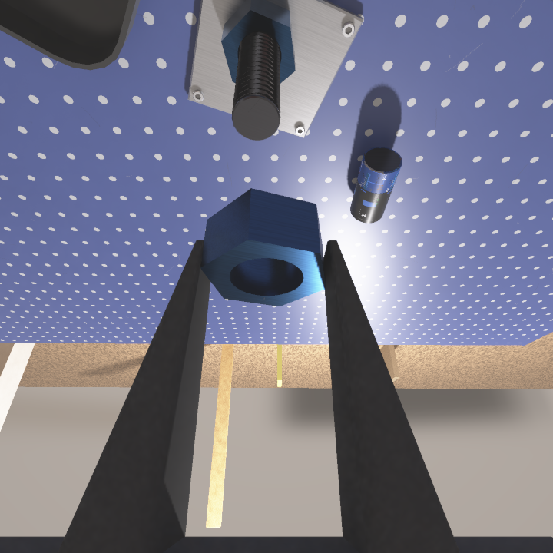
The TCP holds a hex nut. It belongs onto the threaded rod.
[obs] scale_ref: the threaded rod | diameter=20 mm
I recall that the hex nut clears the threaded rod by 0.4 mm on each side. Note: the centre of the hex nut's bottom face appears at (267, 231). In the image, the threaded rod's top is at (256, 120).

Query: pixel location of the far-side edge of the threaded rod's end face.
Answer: (255, 140)
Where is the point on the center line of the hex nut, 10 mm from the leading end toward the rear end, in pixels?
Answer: (266, 258)
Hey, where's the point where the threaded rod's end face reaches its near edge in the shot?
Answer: (256, 98)
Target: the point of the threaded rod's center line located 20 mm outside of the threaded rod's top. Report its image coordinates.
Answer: (254, 154)
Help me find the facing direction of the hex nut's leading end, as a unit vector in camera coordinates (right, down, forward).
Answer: [0.00, -0.86, 0.51]
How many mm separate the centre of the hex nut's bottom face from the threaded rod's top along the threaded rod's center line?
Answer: 56.1 mm
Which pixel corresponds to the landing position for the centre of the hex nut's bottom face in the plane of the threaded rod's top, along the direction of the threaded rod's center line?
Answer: (269, 119)
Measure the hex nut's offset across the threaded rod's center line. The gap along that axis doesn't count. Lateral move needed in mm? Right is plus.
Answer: -5.4 mm
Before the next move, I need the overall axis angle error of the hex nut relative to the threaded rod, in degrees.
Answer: 0
